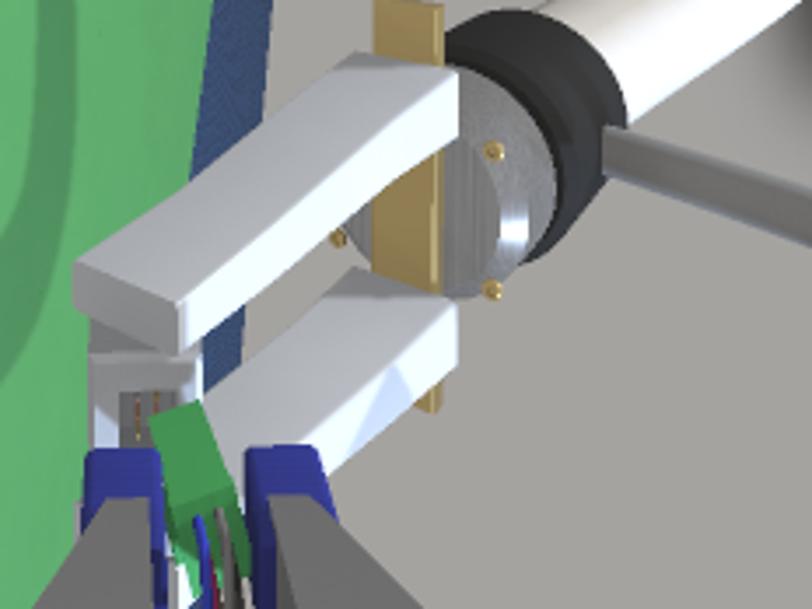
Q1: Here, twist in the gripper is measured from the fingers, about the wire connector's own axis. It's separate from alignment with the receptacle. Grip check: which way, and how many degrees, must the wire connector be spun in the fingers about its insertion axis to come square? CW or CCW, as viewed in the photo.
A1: CW 14°
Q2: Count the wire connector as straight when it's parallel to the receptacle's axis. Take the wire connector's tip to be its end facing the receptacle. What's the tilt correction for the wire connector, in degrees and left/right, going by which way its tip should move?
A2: 9° right
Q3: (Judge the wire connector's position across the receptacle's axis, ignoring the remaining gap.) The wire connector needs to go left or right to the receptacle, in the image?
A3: Left
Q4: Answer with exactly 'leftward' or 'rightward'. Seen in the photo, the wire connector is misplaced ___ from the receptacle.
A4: rightward
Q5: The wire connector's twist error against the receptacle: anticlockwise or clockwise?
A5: The twist error is anticlockwise.
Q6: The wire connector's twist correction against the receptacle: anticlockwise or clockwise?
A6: The twist correction is clockwise.
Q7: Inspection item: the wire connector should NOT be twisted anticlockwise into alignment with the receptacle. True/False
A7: True
